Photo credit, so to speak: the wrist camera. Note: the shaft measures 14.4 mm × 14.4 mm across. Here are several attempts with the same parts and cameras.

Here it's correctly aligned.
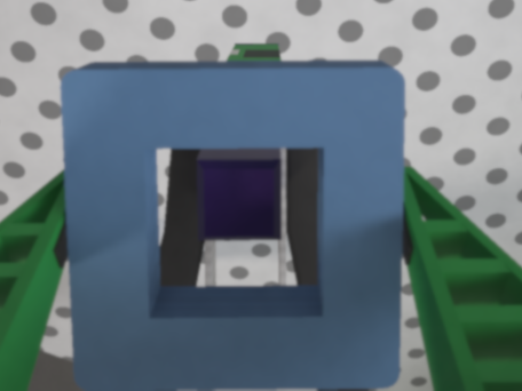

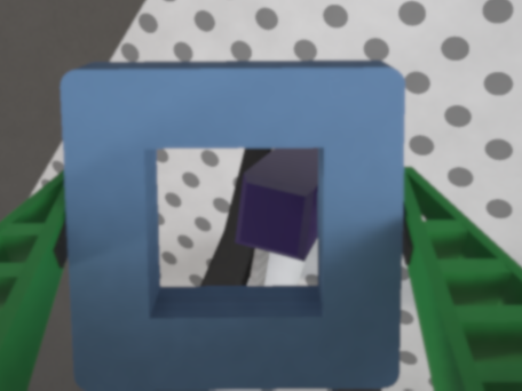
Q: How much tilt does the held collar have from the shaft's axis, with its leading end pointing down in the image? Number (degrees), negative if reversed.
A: -4
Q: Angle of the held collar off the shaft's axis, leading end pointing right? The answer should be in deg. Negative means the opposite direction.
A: -18
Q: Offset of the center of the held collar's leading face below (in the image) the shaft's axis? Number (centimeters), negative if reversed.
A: -0.72
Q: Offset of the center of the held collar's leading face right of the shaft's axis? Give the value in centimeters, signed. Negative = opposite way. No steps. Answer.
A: -0.07
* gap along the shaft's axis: 1.61 cm

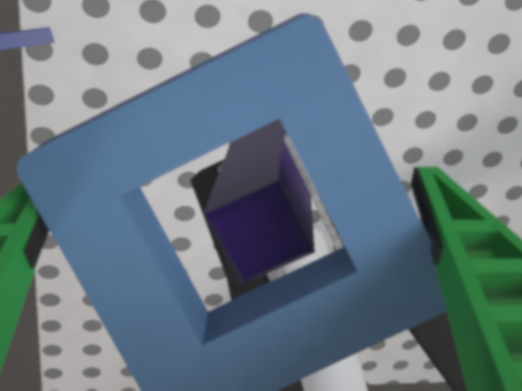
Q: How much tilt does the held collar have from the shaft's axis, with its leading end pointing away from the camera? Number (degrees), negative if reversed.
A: 2
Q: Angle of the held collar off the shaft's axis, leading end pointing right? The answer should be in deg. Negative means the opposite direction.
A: -3
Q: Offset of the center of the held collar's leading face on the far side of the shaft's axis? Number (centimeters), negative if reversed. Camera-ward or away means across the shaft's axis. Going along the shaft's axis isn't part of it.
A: -0.55
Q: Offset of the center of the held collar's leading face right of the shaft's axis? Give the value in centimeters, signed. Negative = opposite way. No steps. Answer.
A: -0.34
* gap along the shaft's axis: 0.24 cm

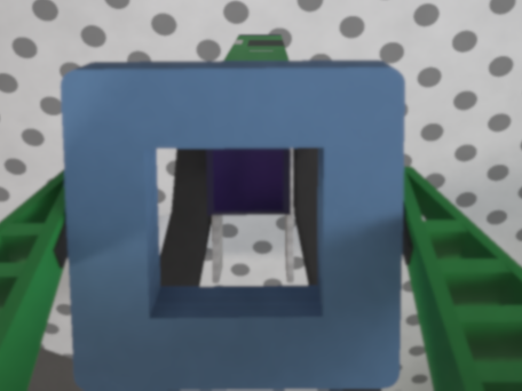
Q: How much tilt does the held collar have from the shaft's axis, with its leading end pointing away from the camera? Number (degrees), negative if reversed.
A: 0
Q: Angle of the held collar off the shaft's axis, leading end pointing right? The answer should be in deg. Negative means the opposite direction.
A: 0
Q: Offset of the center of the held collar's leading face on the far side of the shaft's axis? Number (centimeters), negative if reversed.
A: 0.44
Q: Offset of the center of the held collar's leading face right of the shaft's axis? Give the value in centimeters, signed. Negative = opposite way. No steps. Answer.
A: -0.11
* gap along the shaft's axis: 0.34 cm

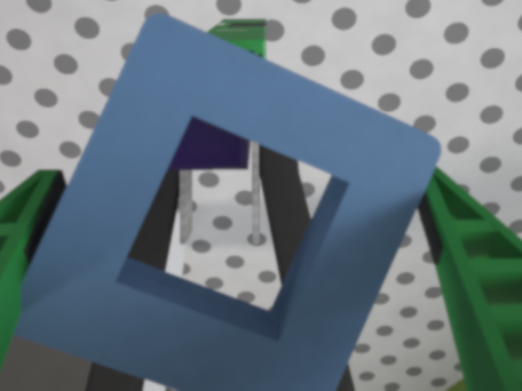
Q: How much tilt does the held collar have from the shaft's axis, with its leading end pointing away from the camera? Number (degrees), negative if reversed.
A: 6
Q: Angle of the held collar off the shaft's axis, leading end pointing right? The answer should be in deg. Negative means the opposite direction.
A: -7
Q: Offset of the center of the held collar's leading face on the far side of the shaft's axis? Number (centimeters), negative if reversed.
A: 0.93
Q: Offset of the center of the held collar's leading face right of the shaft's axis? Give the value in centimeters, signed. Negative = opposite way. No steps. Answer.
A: 0.75
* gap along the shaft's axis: 0.73 cm

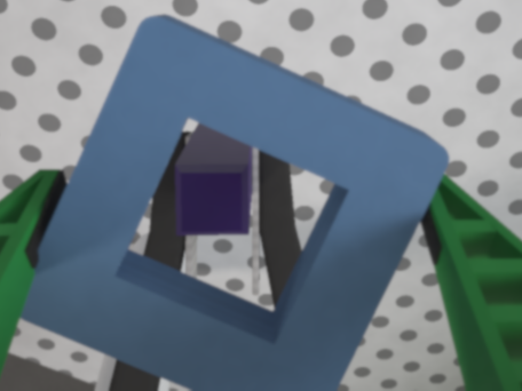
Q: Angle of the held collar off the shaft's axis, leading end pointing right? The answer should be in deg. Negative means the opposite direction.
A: -1
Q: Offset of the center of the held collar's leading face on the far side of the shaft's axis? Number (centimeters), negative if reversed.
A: -0.61
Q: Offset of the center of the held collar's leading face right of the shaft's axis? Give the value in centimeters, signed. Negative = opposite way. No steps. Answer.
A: 0.42
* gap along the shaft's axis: 1.62 cm

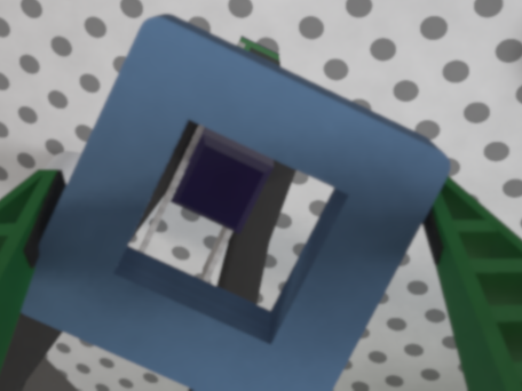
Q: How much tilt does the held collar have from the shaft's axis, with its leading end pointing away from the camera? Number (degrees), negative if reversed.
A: 0
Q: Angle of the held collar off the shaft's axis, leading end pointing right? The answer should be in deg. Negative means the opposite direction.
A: 0
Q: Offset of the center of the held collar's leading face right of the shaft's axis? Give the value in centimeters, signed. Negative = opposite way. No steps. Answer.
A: 0.30
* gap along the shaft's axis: 1.01 cm

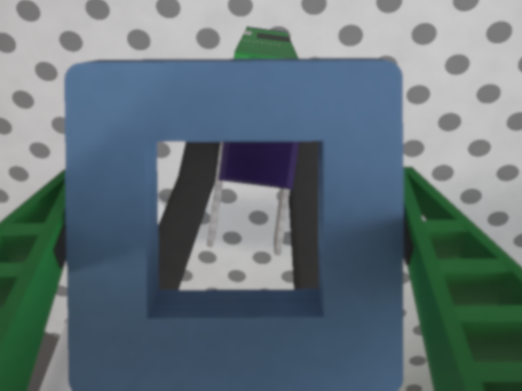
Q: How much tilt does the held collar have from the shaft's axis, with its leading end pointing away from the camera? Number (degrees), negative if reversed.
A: 5
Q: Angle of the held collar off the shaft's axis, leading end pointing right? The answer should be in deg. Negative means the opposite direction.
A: 1
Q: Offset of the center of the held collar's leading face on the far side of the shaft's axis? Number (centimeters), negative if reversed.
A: 0.56
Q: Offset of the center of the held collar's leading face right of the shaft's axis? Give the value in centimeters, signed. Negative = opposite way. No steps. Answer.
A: -0.29
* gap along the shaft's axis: 1.40 cm
